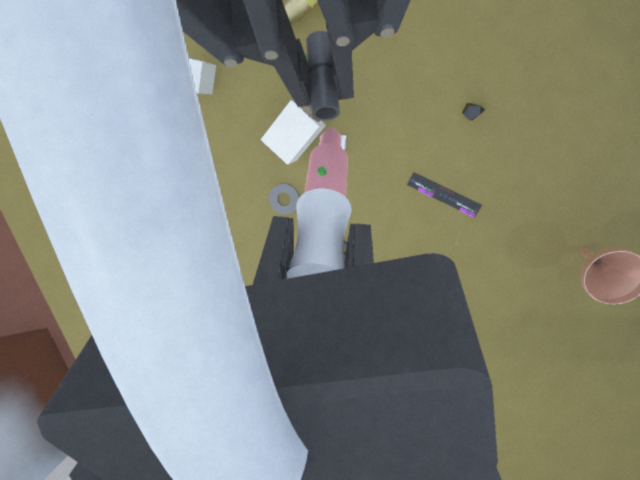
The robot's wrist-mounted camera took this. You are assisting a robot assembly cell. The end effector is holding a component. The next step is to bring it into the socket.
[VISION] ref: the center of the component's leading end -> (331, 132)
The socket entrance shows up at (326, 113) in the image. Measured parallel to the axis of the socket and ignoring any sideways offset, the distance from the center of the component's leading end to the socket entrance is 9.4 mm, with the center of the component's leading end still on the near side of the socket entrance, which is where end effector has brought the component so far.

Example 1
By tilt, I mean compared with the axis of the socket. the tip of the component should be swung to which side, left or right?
left

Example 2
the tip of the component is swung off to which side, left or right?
right

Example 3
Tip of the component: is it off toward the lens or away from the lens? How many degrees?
Away from the lens, 27°

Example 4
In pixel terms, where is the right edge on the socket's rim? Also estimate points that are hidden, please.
(336, 112)

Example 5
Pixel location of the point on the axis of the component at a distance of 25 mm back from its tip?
(327, 170)

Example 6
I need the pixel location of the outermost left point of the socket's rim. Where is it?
(315, 114)

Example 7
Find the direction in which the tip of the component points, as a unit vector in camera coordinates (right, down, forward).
[0.08, -0.77, 0.63]

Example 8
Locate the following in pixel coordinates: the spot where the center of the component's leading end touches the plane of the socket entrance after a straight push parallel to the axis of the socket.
(330, 113)
